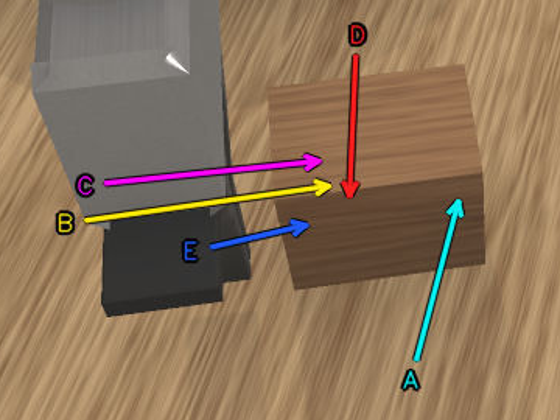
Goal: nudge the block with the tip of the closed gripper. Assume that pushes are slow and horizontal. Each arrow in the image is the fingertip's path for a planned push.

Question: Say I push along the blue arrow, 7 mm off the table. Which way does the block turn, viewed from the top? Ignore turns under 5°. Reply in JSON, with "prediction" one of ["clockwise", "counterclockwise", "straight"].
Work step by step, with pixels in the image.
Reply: The push goes from (212, 247) to (305, 225).
In the image, it goes mostly right.
The center of mass is at (378, 177). Projected to the push's height, it's at (382, 207).
The push's line passes through the center of mass.
Pushing right, through the center of mass, slides it with almost no turn.
Answer: {"prediction": "straight"}
